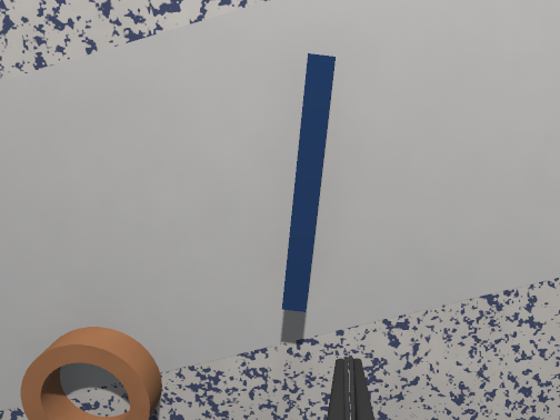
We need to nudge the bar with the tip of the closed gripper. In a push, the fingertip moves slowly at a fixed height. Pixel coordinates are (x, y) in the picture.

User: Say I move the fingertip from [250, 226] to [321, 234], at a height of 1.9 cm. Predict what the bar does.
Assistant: It slides, and turns counterclockwise by about 15° (seen from above).
